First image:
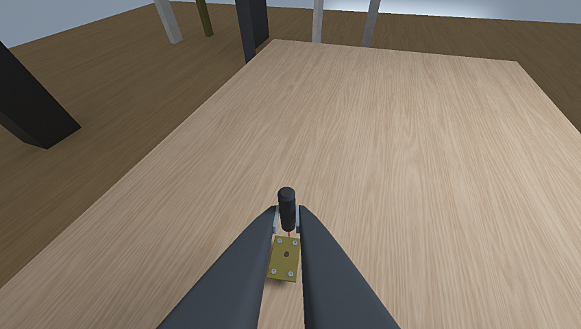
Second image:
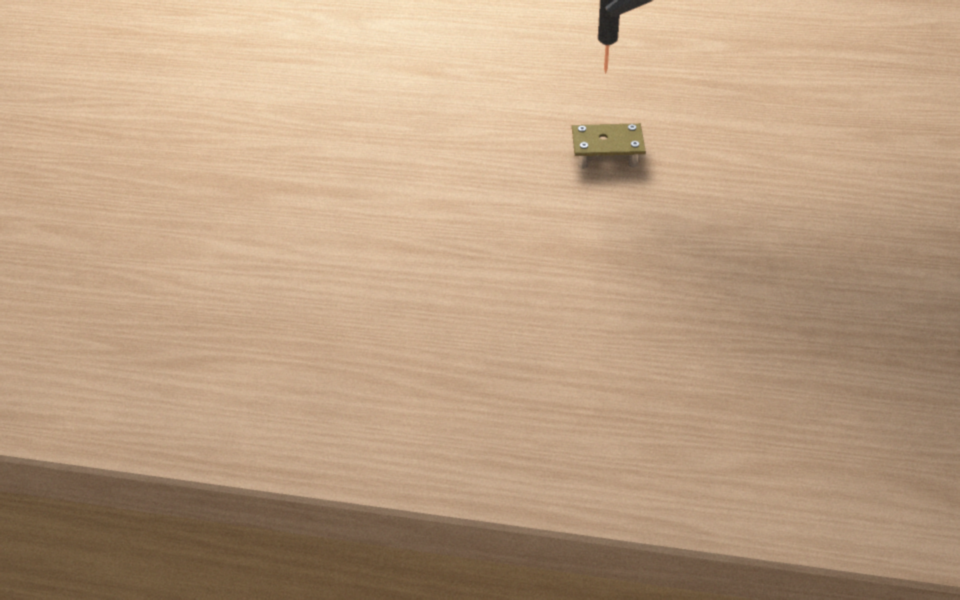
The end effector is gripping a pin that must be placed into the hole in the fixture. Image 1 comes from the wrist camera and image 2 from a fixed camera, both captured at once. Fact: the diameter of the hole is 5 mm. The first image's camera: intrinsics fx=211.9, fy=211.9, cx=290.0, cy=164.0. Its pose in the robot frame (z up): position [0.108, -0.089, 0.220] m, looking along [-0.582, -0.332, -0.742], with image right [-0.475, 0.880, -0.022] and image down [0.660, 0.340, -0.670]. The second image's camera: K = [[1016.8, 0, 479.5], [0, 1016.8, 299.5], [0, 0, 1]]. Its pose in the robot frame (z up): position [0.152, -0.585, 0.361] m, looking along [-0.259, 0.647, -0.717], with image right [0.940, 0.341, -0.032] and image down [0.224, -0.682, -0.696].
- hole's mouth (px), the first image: (286, 254)
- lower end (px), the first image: (289, 237)
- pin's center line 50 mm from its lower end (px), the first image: (287, 204)
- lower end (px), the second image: (605, 73)
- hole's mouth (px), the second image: (603, 136)
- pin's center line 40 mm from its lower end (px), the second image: (610, 6)
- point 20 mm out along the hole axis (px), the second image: (605, 106)
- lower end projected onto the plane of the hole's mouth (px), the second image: (601, 132)
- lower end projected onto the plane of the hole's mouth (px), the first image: (290, 254)
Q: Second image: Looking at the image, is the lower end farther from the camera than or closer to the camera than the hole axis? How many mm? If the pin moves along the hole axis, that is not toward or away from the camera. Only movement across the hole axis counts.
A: farther, 3.5 mm
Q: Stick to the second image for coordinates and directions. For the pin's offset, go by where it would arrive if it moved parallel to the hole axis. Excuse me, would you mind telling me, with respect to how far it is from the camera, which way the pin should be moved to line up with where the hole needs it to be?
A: Nearer the camera
